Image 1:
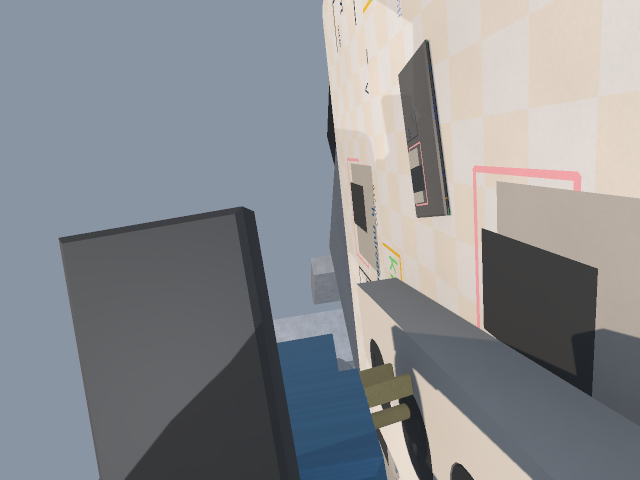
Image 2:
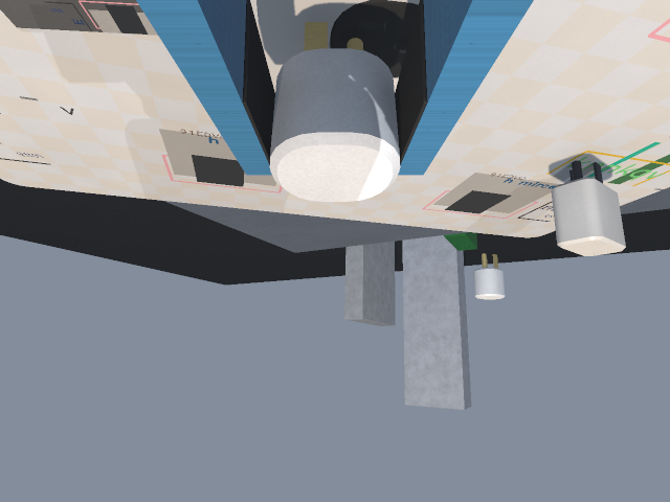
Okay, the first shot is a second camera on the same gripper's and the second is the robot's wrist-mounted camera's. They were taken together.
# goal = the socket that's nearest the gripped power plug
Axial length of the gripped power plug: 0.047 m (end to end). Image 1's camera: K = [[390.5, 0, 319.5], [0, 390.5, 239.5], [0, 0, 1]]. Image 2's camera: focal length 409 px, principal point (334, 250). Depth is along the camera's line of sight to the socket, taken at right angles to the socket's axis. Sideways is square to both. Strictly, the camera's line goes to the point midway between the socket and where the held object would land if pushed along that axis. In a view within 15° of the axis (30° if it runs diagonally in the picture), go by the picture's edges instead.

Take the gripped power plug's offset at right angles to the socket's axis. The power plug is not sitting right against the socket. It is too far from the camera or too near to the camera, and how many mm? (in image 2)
Too near to the camera, by 2 mm.
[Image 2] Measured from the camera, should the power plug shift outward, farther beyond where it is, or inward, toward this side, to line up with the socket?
Outward
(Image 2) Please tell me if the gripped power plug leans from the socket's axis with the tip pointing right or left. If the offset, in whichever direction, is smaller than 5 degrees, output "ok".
ok
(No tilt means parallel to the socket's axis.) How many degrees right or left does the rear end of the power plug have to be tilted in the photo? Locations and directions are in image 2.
2° left.
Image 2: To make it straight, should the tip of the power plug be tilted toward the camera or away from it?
The tip should be tilted 11° toward the camera.
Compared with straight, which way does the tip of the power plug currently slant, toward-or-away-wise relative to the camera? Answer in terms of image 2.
Away from the camera
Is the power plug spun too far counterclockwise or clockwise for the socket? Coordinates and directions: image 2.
Counterclockwise
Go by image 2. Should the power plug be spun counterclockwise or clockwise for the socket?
Clockwise
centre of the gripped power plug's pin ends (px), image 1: (404, 392)
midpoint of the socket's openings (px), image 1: (413, 434)
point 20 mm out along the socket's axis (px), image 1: (355, 446)
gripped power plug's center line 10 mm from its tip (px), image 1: (377, 401)
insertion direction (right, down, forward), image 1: [0.99, -0.14, 0.10]
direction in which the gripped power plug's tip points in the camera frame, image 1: [0.95, -0.16, 0.28]
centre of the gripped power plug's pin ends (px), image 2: (335, 43)
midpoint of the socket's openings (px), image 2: (385, 44)
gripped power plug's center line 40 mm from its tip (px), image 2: (335, 153)
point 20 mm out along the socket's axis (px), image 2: (385, 103)
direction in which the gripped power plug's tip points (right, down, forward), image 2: [0.00, -0.90, 0.43]
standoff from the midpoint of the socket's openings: 1 mm
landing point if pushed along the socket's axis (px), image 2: (335, 40)
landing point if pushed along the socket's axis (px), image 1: (408, 392)
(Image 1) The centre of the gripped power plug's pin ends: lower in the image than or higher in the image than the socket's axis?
higher
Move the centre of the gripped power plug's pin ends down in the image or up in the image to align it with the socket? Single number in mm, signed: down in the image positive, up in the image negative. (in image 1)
13
